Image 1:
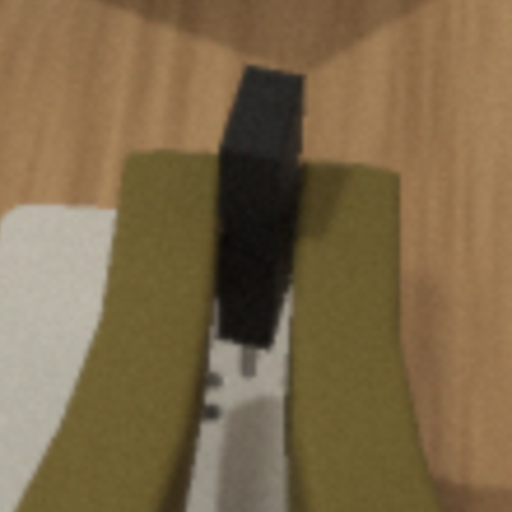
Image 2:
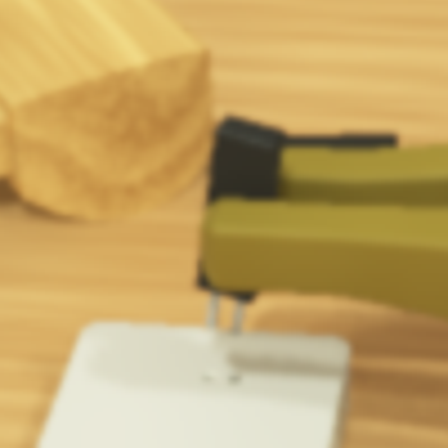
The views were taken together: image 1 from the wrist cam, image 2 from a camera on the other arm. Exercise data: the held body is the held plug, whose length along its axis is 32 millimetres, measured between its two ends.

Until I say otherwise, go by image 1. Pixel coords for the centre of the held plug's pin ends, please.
[253, 353]
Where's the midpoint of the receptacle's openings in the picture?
[211, 395]
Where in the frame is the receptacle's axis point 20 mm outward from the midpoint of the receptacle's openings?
[223, 224]
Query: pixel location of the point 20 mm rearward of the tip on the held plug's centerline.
[259, 207]
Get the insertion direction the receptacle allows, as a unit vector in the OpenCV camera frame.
[-0.11, 0.77, 0.63]
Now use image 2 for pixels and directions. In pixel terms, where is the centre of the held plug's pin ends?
[223, 330]
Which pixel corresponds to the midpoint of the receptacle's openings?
[221, 377]
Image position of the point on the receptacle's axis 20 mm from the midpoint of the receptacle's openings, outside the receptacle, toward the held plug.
[214, 251]
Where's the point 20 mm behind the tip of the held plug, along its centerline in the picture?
[240, 206]
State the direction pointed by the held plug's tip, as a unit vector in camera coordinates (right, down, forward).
[-0.10, 0.73, 0.68]
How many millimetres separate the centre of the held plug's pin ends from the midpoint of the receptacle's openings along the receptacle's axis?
5.4 mm
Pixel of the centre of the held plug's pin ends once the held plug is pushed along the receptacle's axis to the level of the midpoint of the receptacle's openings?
[225, 363]
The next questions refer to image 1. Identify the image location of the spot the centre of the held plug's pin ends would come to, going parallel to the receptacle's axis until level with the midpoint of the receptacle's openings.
[249, 397]
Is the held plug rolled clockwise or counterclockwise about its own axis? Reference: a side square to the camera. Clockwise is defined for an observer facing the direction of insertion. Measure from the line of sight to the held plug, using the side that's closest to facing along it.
Clockwise
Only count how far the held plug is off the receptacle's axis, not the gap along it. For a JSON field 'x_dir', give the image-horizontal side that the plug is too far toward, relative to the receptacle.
right
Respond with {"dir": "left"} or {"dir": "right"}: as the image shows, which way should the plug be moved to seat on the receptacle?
{"dir": "left"}
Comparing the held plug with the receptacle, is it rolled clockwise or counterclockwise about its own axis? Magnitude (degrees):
10° clockwise
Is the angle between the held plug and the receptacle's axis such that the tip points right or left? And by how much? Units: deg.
1° right
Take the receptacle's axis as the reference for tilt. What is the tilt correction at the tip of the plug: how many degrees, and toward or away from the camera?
9° toward the camera
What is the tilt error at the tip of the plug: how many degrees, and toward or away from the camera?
9° away from the camera
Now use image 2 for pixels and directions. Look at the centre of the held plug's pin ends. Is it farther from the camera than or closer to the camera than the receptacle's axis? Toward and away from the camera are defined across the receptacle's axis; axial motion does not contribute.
Farther
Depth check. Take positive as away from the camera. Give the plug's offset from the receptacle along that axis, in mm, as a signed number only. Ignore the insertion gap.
+3.1
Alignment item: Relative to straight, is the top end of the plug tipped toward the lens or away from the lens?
The top end is tipped 3° toward the lens.
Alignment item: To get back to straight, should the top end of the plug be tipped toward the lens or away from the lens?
The top end should be tipped 3° away from the lens.
